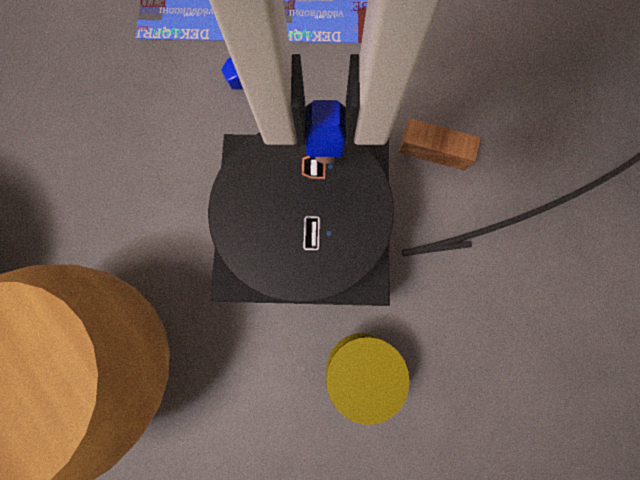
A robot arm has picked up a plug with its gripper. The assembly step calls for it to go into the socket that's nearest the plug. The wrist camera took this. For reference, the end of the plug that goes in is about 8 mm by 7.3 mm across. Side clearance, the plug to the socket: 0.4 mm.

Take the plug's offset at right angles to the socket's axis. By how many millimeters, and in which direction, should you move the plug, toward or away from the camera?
2.7 mm toward the camera
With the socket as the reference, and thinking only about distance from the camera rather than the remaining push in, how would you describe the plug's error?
Further from the camera than the target
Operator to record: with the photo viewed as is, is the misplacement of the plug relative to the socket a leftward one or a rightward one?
Rightward
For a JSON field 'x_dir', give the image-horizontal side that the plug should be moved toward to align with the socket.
left
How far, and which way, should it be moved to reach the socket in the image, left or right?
4.6 mm left
